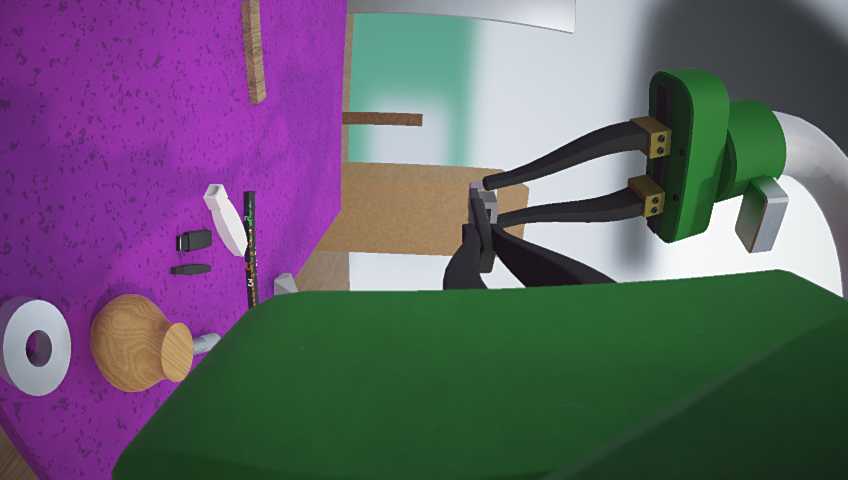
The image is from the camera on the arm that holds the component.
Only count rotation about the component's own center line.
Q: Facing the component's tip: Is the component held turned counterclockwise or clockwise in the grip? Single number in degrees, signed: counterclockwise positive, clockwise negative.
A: 2

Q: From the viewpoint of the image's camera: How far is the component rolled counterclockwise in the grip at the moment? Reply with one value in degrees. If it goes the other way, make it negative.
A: -2

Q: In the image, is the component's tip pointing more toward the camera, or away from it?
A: Away
